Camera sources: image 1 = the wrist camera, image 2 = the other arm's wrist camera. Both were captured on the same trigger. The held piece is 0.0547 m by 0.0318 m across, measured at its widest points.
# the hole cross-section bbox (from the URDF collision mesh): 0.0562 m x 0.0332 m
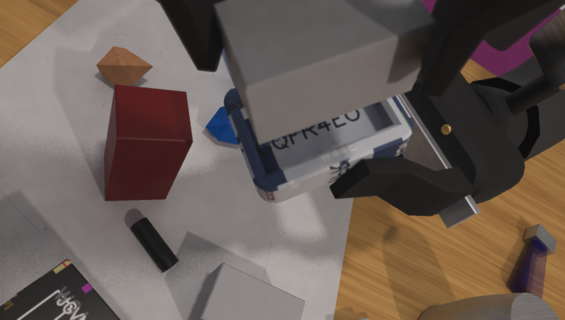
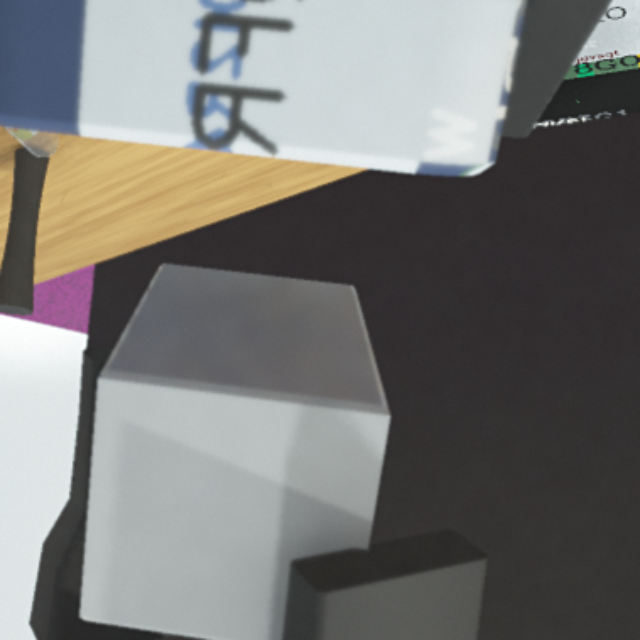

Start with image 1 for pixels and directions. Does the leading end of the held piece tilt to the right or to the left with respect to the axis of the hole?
left

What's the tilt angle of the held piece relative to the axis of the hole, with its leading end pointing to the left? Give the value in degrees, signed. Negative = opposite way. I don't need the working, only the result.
+2

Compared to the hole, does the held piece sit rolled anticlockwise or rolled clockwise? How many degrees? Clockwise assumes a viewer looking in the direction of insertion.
1 deg clockwise

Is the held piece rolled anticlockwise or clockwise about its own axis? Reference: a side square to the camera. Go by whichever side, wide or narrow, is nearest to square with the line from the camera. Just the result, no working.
anticlockwise

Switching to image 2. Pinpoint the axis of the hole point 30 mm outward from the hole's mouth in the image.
[225, 336]

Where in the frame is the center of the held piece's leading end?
[251, 320]

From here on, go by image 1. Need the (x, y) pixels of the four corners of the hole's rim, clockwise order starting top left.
[239, 106], [359, 61], [395, 122], [265, 172]

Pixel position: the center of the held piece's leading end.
[318, 81]

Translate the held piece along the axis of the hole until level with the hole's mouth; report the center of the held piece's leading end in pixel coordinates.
[318, 120]

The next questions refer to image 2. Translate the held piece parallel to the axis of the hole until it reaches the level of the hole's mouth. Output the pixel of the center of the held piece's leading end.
[277, 117]

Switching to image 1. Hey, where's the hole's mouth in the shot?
[315, 114]

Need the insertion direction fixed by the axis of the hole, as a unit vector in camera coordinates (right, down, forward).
[0.08, 0.41, 0.91]

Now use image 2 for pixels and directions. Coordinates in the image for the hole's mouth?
[251, 114]

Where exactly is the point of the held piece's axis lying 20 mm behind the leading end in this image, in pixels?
[235, 455]

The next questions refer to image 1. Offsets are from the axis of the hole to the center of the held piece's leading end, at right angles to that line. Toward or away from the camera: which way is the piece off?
Toward the camera

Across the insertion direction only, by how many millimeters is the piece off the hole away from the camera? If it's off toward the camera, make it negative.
-3 mm

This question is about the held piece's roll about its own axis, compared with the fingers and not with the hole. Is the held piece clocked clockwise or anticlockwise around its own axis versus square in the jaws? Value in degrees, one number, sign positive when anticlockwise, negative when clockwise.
+31

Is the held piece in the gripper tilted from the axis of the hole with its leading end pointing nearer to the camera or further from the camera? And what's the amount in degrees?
0 deg

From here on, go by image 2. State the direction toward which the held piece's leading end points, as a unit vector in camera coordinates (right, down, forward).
[0.09, -0.96, -0.28]

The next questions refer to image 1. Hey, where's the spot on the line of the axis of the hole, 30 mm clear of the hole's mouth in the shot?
[314, 69]
